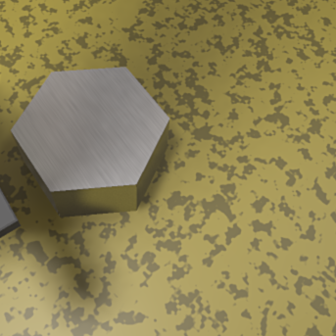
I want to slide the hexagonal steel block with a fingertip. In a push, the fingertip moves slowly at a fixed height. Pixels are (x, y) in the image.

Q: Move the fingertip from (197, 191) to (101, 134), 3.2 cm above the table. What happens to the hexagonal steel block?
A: It slides along with almost no turn.

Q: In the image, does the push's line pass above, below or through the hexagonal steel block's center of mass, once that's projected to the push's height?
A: Through it

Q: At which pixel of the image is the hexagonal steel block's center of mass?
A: (93, 140)
